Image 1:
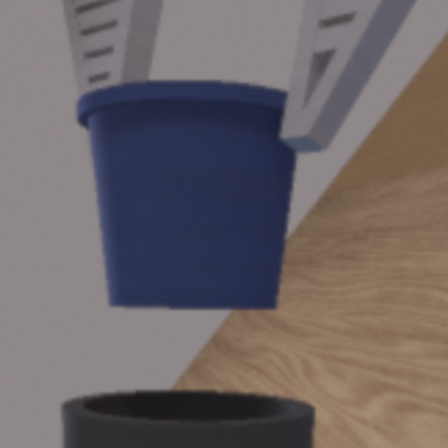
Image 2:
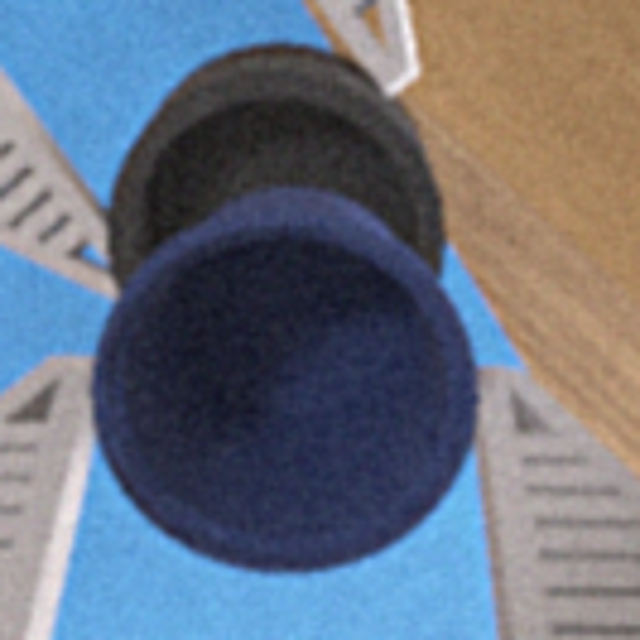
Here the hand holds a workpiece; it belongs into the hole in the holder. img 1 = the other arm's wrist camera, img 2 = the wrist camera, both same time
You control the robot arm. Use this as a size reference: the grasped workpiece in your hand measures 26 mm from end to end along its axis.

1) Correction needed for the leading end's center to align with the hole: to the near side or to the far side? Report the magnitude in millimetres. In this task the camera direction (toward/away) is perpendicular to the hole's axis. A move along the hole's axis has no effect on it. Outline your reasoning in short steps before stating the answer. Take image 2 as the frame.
Image 2: leading end at [293, 307], hole at [276, 242]
Image 1: leading end at [193, 307], hole at [188, 404]
Let g be the gap along the axis, d the offset away from image 2's camera, and s the offset to the right in image 2
s ≈ 2.4 mm
In image 2 it looks 6.2 mm out along the axis: 0.26 g + 0.97 d - 0.03 s = 6.2
In image 1 it looks 14.1 mm out along the axis: 0.99 g + 0.09 d + 0.1 s = 14.1
Solving: g = 13.7 mm, d = 2.8 mm
So: 2.8 mm to the near side
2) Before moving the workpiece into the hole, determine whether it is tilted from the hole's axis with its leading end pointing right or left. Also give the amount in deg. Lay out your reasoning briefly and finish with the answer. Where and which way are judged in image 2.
Leading end at [293, 307]
20 mm back along its center line: [288, 377]
If it were straight, that would be at [288, 377]
The difference has a component of 0.0 px left
At about 11.54 px/mm, that's 0.0 / 11.54 = 0.0 mm
Its back end leans asin(0.0 / 20) = 0° that way
So: 0°
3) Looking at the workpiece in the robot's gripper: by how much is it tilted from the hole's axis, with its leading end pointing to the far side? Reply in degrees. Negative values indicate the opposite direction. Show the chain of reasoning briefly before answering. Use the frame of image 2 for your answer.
Leading end at [293, 307]
20 mm back along its center line: [288, 377]
If it were straight, that would be at [288, 377]
The difference has a component of 0.0 px to the near side
At about 10.78 px/mm, that's 0.0 / 10.78 = 0.0 mm
Its back end leans asin(0.0 / 20) = 0° that way
So: 0
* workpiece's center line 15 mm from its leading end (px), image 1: [194, 197]
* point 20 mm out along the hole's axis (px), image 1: [190, 261]
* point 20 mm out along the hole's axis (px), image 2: [269, 296]
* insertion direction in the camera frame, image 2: [-0.04, -0.36, 0.93]
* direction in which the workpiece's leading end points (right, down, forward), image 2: [-0.04, -0.36, 0.93]
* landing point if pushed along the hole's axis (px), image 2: [296, 269]
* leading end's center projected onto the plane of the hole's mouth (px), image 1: [191, 401]
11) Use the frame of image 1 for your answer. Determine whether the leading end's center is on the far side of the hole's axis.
yes
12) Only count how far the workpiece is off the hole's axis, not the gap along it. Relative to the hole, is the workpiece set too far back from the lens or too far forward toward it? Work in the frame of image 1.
Too far back from the lens, 3.7 mm.
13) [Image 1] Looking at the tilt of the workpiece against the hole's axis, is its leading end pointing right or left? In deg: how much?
0°
